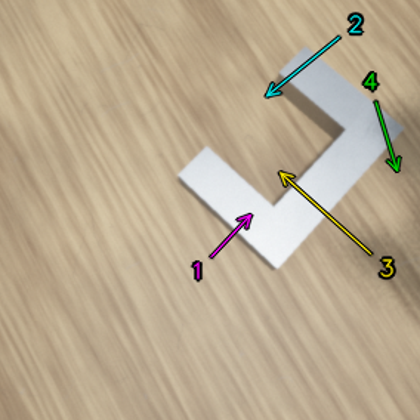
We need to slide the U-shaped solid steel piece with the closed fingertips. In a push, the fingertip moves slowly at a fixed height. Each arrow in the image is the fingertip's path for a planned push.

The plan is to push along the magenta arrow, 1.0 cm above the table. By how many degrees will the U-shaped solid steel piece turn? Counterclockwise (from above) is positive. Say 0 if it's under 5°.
0
